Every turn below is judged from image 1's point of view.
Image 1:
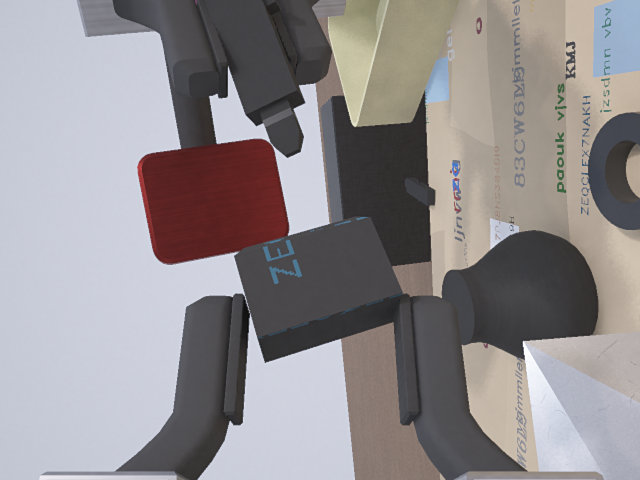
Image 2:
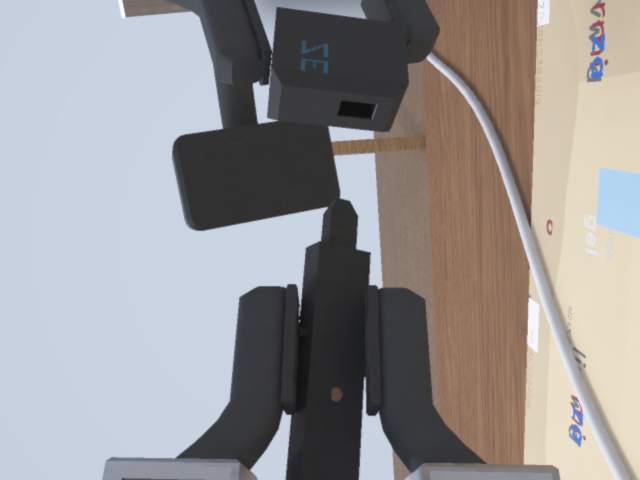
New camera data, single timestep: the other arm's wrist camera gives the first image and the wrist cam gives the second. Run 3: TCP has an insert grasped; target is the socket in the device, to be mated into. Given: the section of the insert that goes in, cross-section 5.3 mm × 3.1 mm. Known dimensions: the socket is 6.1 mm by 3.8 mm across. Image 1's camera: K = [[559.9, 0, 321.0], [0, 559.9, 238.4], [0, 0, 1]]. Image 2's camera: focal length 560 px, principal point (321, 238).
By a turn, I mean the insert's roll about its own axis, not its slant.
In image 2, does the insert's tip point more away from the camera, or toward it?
away
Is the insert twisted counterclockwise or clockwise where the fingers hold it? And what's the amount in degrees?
counterclockwise, 29°
